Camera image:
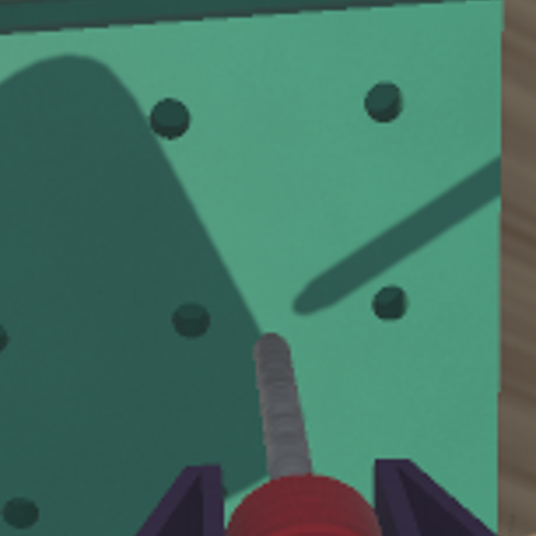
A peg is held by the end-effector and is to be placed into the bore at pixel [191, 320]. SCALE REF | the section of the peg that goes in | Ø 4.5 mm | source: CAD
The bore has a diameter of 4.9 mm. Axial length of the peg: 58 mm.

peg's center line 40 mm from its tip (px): (295, 496)
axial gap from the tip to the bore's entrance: 5 mm
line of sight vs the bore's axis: 21°
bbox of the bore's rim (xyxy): [172, 302, 210, 338]
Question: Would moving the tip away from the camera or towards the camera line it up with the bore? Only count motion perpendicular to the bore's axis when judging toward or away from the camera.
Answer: towards
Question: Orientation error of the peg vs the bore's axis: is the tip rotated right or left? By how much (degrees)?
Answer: 0°
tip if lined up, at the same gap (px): (191, 334)
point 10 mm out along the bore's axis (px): (191, 350)
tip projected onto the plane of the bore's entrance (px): (268, 328)
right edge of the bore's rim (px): (210, 319)
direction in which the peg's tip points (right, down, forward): [-0.09, -0.44, 0.89]
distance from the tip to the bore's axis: 10 mm
